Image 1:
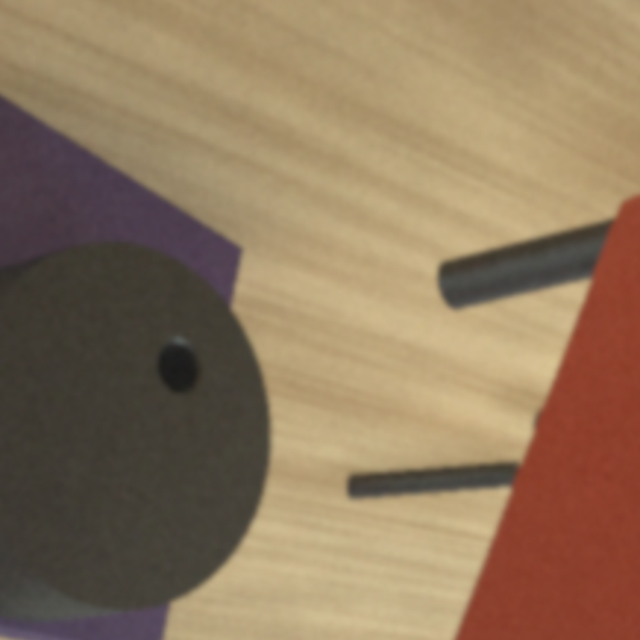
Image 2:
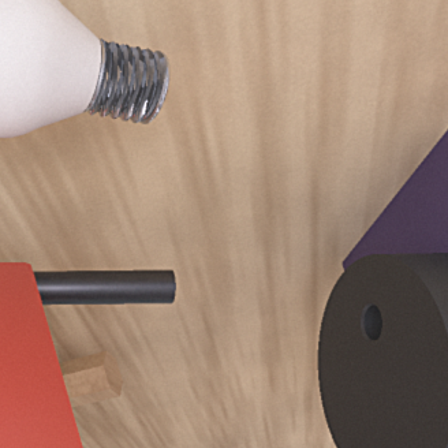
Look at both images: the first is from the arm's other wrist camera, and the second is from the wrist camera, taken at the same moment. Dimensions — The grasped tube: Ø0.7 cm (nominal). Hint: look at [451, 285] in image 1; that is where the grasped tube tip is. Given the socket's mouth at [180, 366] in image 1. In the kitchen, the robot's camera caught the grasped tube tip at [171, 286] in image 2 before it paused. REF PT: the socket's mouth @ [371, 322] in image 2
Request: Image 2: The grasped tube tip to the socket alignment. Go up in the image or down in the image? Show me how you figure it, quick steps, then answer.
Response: Tip at [171, 286], socket at [371, 322]
Gap along the axis ≈ 41.4 mm
Pushed straight in, it lands at [374, 283]
Its miss has a component of 39.7 px up in the image
Scale that way ≈ 4.85 px/mm
Offset = 39.7 / 4.85 = 8.2 mm
So: Down
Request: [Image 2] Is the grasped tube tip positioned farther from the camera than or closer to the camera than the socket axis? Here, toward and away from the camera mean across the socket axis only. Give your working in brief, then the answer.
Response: Image 2: tip at [171, 286], socket at [371, 322]
Image 1: tip at [451, 285], socket at [180, 366]
Let g be the gap along the axis, d the offset away from image 2's camera, and s the offset downward in image 2
s ≈ -8.2 mm
In image 2 it looks 35.5 mm out along the axis: 0.88 g + 0.48 d + 0.01 s = 35.5
In image 1 it looks -2.7 mm across the axis (down is positive): -0.87 d + 0.49 s = -2.7
Solving: g = 41.3 mm, d = -1.5 mm
So: Closer
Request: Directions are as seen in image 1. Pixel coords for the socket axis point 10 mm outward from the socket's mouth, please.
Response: [235, 354]
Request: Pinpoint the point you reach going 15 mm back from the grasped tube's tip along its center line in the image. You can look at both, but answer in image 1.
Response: [548, 261]
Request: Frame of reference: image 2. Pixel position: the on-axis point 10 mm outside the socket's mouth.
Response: [322, 323]
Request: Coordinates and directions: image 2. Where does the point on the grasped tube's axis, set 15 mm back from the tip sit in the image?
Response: [98, 287]
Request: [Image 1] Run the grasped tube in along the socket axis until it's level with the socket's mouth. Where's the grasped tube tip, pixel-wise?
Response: [216, 340]
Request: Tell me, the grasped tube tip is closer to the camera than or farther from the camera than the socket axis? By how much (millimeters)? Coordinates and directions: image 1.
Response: 7.9 mm farther
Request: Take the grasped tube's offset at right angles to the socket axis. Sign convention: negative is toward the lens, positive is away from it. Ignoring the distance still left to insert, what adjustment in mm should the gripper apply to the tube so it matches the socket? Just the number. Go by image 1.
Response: -7.9
